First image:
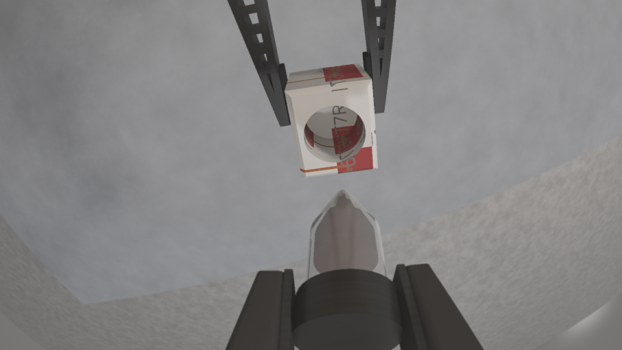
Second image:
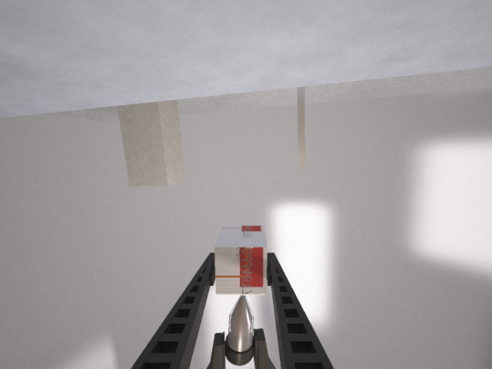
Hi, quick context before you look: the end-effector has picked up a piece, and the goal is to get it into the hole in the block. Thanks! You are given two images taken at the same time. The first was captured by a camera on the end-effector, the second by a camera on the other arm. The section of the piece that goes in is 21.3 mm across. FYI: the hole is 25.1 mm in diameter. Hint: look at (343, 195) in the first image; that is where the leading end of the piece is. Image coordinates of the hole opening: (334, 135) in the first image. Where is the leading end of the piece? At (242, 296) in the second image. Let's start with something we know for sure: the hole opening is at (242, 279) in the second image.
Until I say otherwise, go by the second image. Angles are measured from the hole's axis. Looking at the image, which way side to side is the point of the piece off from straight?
Right
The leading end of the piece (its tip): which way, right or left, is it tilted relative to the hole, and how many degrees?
Right, 3.6°
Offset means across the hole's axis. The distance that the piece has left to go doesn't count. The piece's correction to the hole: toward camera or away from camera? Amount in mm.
Toward camera, 12.7 mm.
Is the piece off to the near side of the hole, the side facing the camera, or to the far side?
far
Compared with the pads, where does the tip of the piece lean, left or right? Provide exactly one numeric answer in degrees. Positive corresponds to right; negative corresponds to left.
3.5
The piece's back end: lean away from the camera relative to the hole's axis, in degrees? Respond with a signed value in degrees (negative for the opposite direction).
1.3
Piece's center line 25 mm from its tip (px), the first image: (345, 247)
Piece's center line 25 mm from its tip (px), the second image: (241, 322)
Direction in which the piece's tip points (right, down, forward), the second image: [0.06, -0.98, -0.18]
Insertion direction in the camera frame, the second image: [0.00, -0.99, -0.16]
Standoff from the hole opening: 23.9 mm
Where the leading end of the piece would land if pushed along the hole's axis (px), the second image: (242, 270)
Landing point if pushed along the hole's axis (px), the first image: (337, 162)
